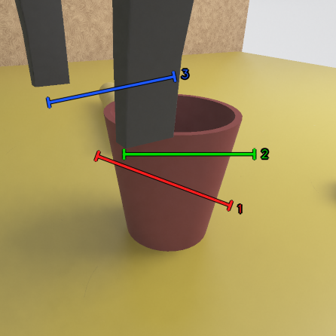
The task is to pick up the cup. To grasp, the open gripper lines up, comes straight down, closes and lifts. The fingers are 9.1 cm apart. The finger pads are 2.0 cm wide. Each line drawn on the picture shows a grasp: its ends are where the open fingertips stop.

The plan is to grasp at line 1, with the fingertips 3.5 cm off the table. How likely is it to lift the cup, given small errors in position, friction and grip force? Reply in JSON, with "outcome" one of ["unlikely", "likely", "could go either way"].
{"outcome": "likely"}
